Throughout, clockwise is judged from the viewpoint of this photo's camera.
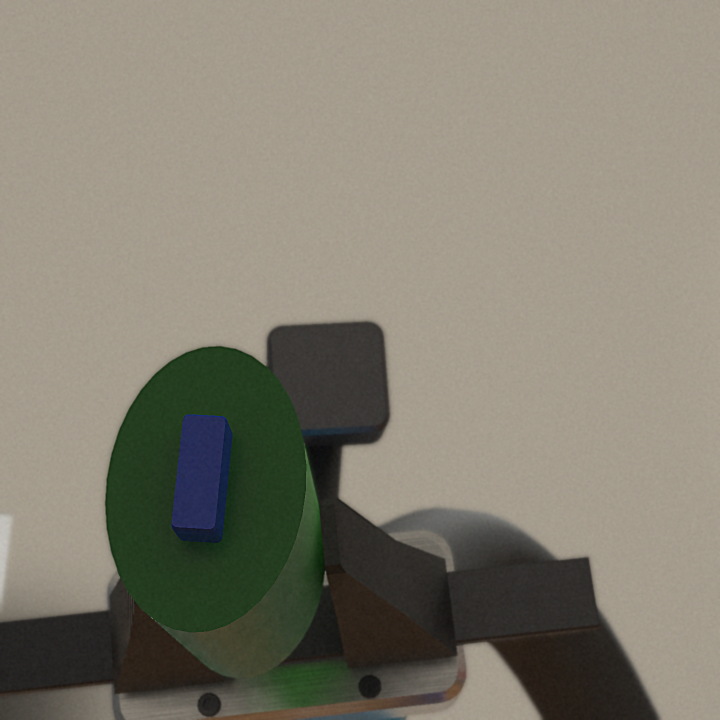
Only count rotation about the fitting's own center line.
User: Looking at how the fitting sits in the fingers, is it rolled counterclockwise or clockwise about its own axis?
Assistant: Clockwise
